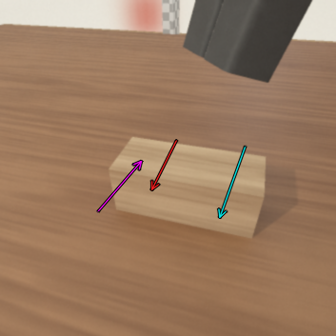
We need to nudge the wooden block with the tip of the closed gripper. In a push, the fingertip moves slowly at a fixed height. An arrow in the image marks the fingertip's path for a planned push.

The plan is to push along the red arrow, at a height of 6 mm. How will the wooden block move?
It slides, and turns counterclockwise by about 30° (seen from above).
